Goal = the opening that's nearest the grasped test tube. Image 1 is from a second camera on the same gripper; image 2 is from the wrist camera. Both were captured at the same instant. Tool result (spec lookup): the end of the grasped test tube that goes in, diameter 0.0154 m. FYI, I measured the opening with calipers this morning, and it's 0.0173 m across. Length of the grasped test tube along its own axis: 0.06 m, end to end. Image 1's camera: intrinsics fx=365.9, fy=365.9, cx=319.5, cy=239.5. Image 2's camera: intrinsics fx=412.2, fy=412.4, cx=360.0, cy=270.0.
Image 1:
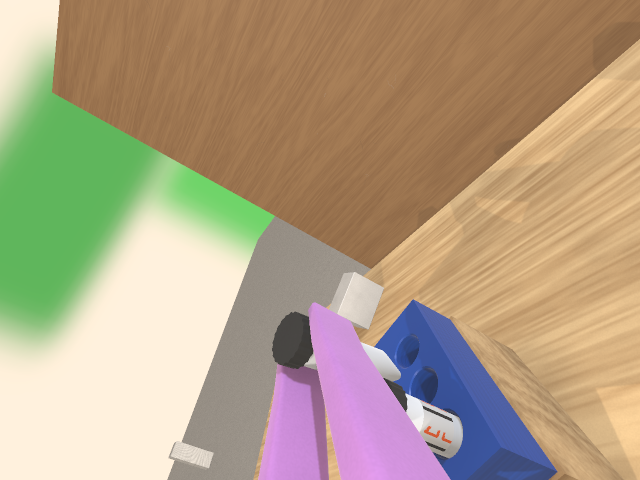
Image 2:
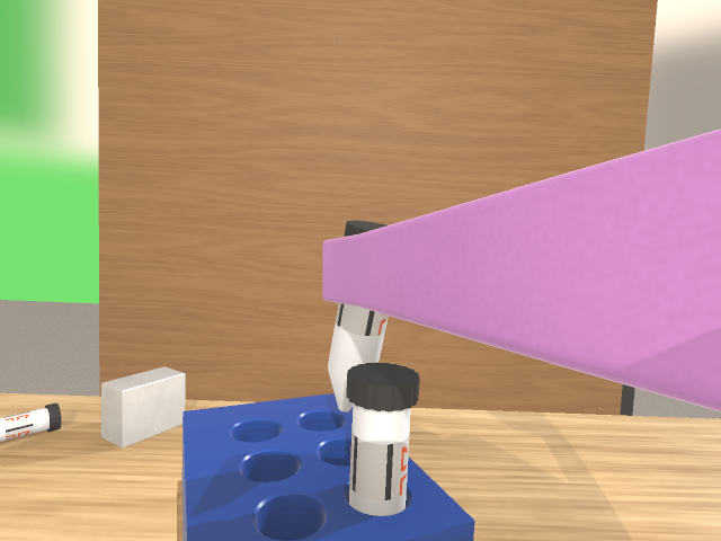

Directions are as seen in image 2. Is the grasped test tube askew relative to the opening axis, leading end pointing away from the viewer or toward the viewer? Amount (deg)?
11 degrees away
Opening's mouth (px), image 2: (344, 450)
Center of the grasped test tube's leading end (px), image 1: (397, 375)
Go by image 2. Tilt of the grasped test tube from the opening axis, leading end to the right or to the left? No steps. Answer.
Left
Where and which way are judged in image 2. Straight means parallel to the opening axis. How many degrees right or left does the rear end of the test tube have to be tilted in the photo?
8° left.
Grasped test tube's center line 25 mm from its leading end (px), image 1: (356, 361)
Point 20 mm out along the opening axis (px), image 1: (387, 370)
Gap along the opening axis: 14.0 mm
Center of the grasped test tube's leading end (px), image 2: (344, 408)
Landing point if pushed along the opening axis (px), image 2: (342, 450)
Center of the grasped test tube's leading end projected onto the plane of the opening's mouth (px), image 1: (421, 386)
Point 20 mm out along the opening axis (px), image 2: (347, 390)
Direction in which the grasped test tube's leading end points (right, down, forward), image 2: [-0.18, 0.95, 0.25]
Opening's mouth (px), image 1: (422, 386)
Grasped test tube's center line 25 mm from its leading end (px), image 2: (358, 337)
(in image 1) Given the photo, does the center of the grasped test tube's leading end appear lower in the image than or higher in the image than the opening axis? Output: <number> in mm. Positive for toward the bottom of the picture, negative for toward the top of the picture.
0.2
